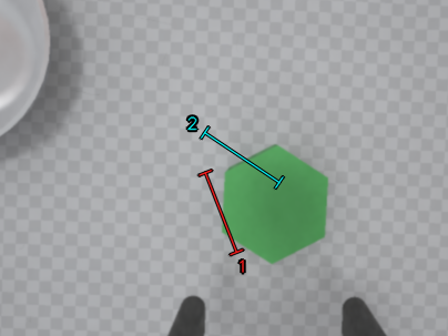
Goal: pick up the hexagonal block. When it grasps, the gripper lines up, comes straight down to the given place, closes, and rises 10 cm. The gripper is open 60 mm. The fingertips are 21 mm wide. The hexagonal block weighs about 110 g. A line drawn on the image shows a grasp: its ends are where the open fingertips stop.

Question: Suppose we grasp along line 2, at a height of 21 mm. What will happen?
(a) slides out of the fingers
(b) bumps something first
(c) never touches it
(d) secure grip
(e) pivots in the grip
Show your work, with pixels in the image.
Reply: Open fingertips: (204, 132) and (279, 182)
Way in: a finger hits the hexagonal block at (279, 202).
Answer: b
